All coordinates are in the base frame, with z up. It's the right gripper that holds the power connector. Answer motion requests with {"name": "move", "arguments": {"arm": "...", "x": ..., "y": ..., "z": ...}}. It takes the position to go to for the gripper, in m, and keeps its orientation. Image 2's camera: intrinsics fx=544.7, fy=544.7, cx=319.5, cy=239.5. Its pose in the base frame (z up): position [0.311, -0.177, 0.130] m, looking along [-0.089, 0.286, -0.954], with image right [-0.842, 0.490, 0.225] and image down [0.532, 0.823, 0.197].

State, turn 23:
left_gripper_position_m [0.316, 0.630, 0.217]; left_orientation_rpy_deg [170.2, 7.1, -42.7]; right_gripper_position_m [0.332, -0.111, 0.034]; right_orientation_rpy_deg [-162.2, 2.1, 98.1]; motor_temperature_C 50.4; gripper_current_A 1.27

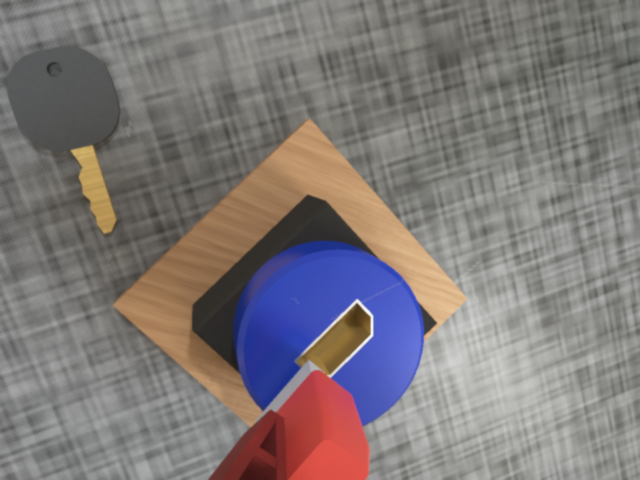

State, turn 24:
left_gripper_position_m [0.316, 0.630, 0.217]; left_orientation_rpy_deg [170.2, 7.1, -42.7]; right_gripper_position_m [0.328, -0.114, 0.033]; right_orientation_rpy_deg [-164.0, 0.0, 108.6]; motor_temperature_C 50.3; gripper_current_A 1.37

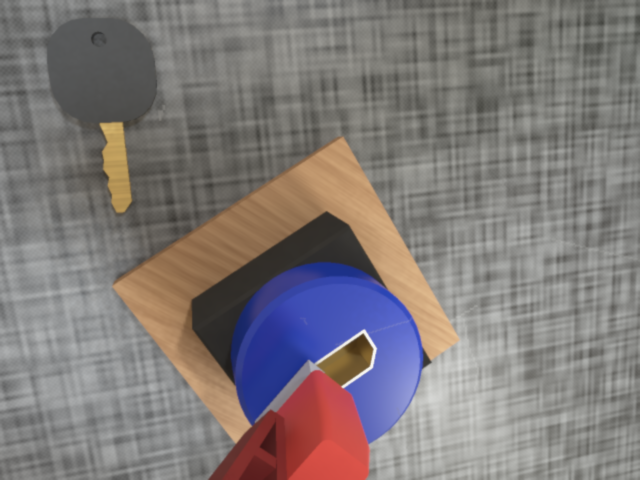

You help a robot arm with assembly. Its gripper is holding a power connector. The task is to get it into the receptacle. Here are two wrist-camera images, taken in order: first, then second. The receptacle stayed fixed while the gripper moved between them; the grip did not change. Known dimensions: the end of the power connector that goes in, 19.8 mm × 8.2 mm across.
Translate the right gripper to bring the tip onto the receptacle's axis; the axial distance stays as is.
{"name": "move", "arguments": {"arm": "right", "x": 0.315, "y": -0.114, "z": 0.033}}
